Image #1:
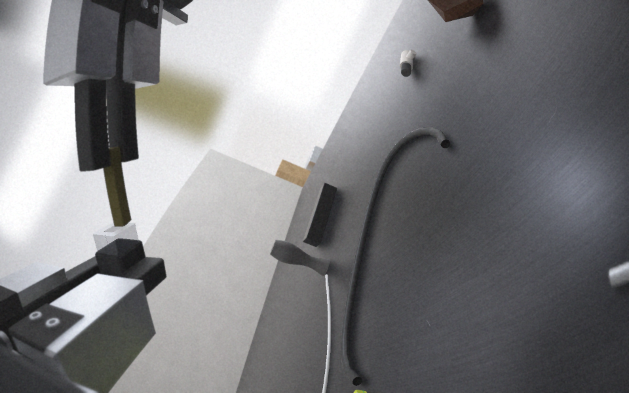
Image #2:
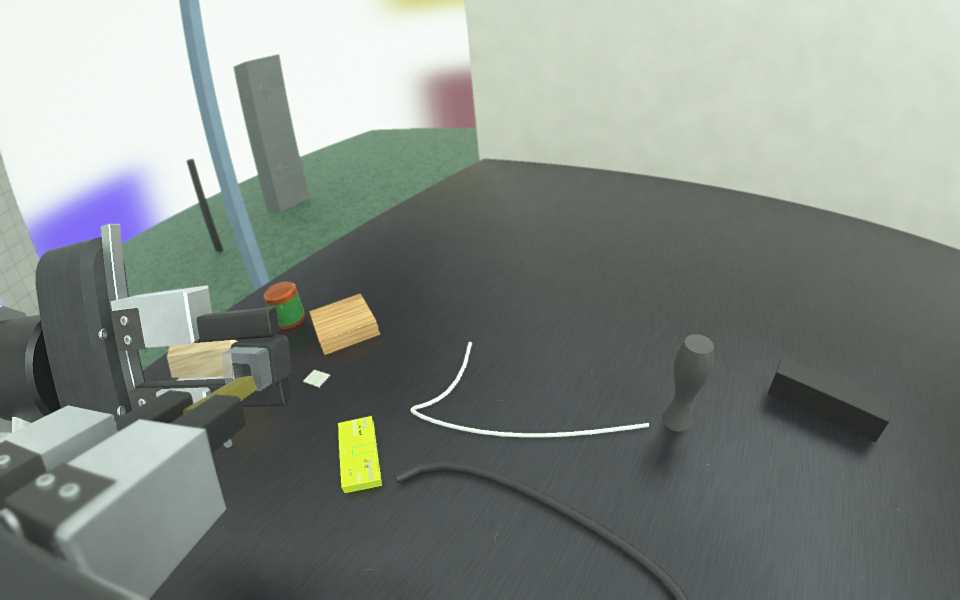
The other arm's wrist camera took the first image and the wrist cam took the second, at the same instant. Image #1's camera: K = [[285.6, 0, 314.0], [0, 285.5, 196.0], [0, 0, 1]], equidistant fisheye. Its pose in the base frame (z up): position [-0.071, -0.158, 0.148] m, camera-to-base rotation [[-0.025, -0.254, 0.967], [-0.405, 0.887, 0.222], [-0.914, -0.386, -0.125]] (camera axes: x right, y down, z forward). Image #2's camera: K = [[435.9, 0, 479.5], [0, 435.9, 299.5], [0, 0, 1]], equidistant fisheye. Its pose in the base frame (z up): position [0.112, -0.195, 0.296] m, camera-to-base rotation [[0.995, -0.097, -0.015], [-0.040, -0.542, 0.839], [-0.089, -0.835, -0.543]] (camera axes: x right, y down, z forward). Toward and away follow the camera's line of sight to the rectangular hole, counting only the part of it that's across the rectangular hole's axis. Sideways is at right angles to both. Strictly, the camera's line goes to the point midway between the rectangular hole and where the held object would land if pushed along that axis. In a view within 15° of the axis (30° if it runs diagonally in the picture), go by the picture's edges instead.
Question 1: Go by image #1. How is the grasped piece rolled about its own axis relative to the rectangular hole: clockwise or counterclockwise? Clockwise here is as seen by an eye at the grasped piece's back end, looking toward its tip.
Counterclockwise
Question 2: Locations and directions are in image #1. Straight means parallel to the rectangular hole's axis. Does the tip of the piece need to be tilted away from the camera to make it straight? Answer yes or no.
no
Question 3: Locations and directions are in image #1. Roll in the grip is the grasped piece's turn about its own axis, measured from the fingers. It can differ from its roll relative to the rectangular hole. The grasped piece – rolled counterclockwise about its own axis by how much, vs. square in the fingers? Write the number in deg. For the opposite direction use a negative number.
+11.3
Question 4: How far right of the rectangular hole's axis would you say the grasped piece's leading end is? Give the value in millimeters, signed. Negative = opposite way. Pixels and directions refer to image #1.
+4.6
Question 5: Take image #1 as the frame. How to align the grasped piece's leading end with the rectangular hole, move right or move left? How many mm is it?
Left, 4.6 mm
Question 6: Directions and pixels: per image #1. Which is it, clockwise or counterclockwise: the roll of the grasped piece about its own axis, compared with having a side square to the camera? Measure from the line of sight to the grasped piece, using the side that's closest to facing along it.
Clockwise
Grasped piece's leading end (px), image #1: x=123, y=223
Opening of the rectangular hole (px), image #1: x=114, y=228
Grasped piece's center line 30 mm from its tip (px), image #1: x=110, y=151
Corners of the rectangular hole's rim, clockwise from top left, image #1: x=103, y=231, x=115, y=225, x=124, y=225, x=112, y=232
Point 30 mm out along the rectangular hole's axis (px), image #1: x=102, y=157
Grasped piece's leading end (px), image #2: x=246, y=384
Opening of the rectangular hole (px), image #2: x=241, y=371
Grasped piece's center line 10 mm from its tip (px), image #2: x=231, y=393
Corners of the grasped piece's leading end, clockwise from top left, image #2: x=235, y=378, x=252, y=375, x=257, y=390, x=240, y=393
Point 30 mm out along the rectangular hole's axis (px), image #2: x=193, y=400
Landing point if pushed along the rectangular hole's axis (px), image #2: x=248, y=382
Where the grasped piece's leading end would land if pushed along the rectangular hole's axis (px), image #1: x=123, y=226
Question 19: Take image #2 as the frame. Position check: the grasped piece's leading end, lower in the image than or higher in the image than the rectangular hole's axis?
Lower
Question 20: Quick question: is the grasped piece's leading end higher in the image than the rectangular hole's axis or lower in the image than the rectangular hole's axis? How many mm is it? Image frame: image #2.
Lower, 4.7 mm
